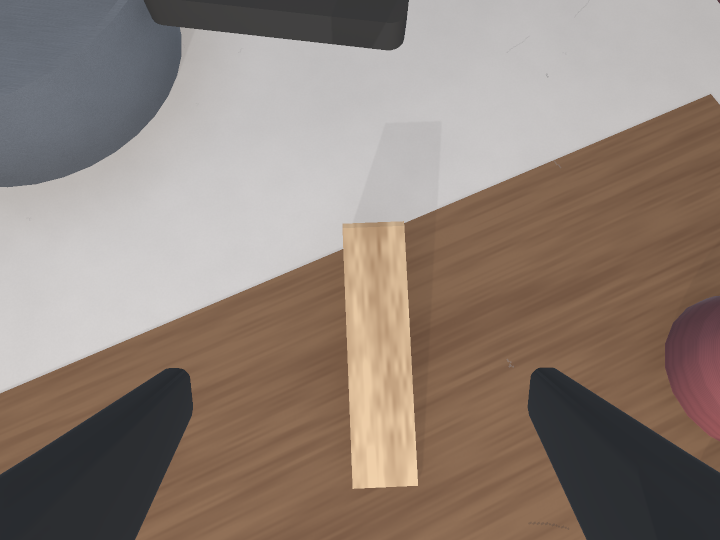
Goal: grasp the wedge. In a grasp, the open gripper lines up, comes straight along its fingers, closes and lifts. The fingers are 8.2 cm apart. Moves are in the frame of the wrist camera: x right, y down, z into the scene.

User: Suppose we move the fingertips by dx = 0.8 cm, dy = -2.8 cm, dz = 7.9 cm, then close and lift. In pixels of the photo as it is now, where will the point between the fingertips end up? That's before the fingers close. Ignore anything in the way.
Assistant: [378, 274]

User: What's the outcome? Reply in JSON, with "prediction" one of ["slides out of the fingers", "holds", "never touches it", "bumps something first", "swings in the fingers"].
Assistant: {"prediction": "holds"}
